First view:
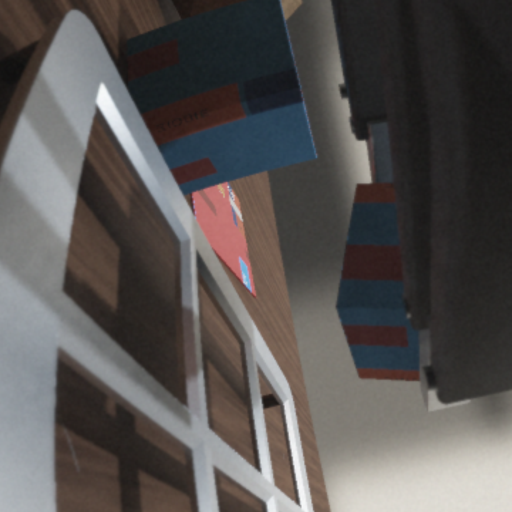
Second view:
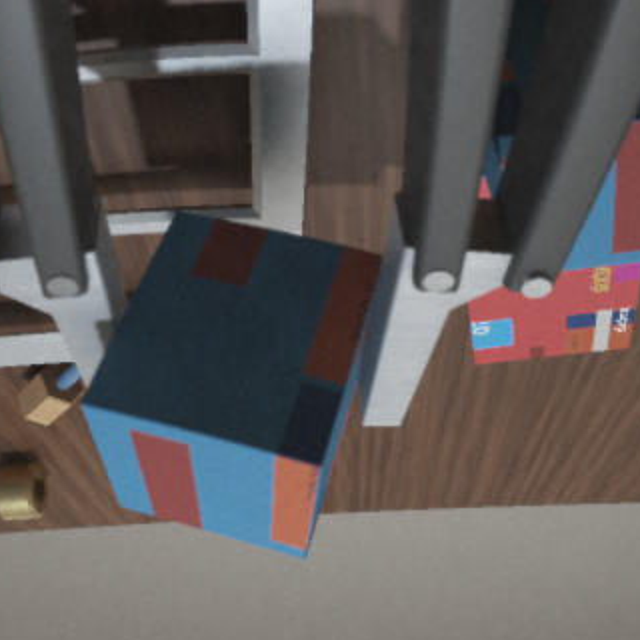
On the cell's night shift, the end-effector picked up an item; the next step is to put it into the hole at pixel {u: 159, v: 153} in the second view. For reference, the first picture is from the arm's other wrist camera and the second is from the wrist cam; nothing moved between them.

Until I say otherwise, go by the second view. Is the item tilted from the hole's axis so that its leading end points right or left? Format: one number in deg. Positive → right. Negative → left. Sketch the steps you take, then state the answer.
Leading end at [277, 297]
30 mm back along its center line: [230, 420]
If it were straight, that would be at [282, 429]
The difference has a component of 52.1 px left
At about 5.68 px/mm, that's 52.1 / 5.68 = 9.2 mm
Its back end leans asin(9.2 / 30) = 18° that way, so its leading end points right
=> 18
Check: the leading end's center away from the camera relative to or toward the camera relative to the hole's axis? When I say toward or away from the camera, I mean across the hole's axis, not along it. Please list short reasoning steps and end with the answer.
The second view: leading end at [277, 297], hole at [159, 153]
The first view: leading end at [357, 284], hole at [233, 373]
Let g be the gap along the axis, d the offset away from the second view's camera, and s the offset to the right in the second view
s ≈ 23.9 mm
In the second view it looks 26.1 mm out along the axis: 0.65 g + 0.76 d - 0.08 s = 26.1
In the first view it looks 36.5 mm out along the axis: 0.97 g + 0.2 d + 0.13 s = 36.5
Solving: g = 32.6 mm, d = 9.0 mm
=> away
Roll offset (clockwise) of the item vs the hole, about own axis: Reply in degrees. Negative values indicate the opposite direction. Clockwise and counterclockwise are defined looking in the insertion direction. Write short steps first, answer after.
Across its leading end, its midline runs from [185, 277] to [371, 320]
Matched to the hole, that would run from [185, 277] to [371, 320]
So it's rolled about 0°
=> 0
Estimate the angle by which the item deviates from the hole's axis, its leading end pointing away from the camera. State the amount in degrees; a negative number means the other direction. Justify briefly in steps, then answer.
If it were straight, the item would be seen about 51° from end-on
It's seen about 51° from end-on
Its back end leans 51 - 51 = 0°
=> 0
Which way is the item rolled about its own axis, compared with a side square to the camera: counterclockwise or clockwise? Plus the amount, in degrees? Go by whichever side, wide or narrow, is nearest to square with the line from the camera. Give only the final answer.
12° counterclockwise
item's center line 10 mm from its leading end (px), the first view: [395, 285]
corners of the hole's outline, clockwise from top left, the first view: [199, 259], [249, 341], [267, 473], [211, 422]
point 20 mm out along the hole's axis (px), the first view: [317, 352]
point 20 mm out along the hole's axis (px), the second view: [154, 217]
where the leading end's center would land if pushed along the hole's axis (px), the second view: [271, 186]
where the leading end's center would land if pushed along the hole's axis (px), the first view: [238, 314]
